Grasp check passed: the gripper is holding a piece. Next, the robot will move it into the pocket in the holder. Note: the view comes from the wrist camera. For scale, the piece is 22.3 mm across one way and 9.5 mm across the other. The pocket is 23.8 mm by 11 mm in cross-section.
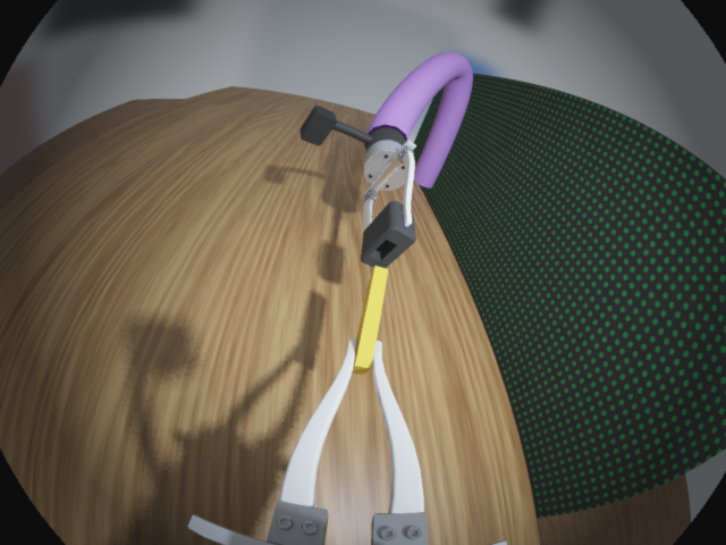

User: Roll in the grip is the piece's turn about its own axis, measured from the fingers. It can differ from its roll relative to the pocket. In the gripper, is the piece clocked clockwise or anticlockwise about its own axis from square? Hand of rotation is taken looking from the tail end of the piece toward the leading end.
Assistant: clockwise
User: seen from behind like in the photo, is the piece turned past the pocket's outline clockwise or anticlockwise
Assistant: anticlockwise
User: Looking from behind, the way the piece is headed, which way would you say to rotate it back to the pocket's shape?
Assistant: Clockwise.
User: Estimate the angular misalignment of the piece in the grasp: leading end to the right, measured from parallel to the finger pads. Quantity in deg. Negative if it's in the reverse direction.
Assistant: +6
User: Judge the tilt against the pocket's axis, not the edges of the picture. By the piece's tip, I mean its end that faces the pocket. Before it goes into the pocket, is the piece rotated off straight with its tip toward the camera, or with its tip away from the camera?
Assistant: It's rotated with its tip toward the camera.
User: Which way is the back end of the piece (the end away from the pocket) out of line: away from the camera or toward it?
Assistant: Away from the camera
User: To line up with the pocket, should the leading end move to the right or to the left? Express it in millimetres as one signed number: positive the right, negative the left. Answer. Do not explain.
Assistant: +3.6
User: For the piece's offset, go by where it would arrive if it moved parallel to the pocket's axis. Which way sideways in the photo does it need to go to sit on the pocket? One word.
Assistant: right
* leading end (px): (377,276)
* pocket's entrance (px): (383,250)
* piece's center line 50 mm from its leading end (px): (365,339)
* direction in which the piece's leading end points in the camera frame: [0.17, -0.79, 0.60]
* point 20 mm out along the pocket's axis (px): (382,269)
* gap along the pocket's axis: 29.6 mm
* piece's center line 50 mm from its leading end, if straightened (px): (375,338)
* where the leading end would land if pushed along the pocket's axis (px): (378,247)
